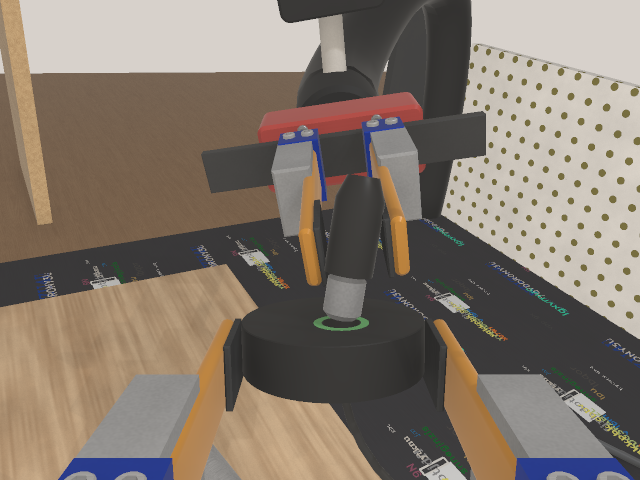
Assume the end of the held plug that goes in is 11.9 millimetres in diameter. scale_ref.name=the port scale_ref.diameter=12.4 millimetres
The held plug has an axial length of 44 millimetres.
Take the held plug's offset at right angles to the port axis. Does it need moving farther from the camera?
Yes.
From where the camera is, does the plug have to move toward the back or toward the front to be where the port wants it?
back
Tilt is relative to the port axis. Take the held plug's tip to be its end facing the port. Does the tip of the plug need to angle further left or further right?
Further right
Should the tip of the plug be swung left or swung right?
It should be swung right.
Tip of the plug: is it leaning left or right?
Left.
